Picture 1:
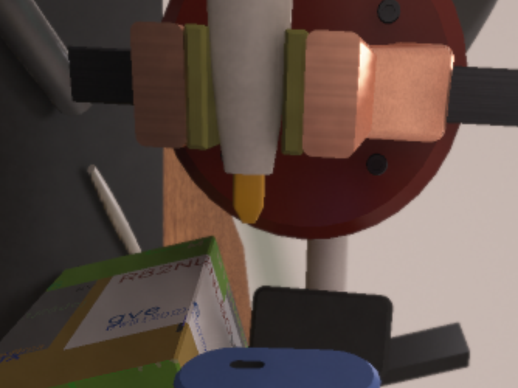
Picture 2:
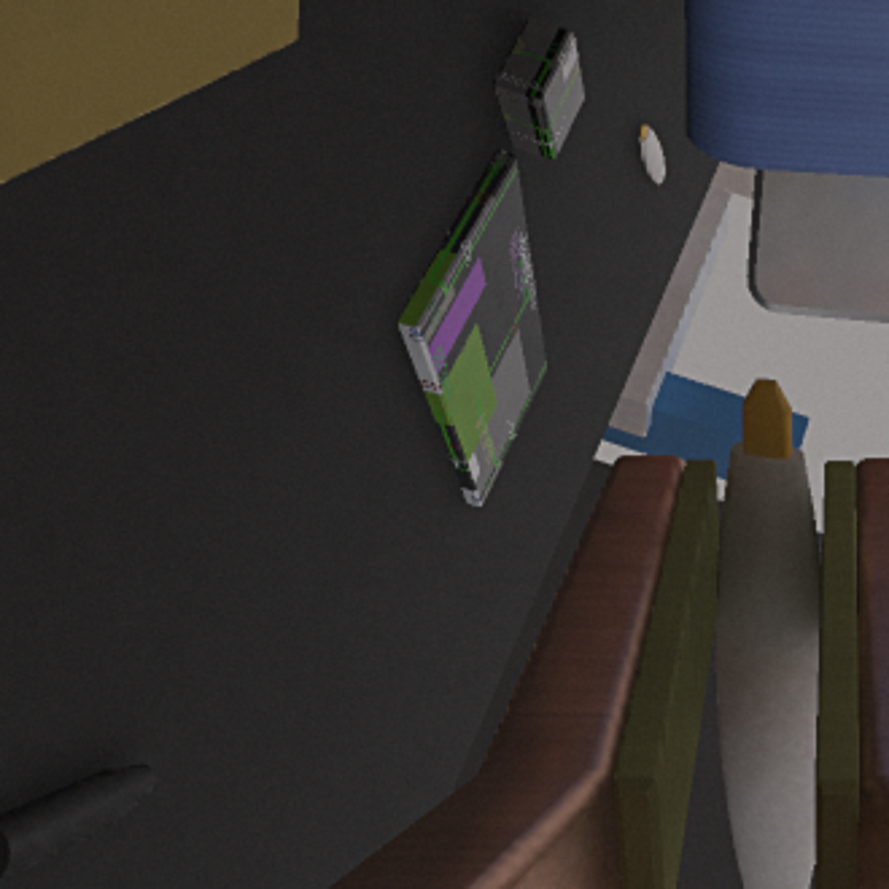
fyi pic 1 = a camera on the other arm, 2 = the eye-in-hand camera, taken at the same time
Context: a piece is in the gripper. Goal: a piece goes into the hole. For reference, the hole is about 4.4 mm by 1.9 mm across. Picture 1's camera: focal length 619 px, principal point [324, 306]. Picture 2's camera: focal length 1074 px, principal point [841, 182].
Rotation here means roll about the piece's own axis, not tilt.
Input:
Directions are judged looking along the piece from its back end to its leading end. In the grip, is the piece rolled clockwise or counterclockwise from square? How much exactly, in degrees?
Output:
counterclockwise, 12 degrees
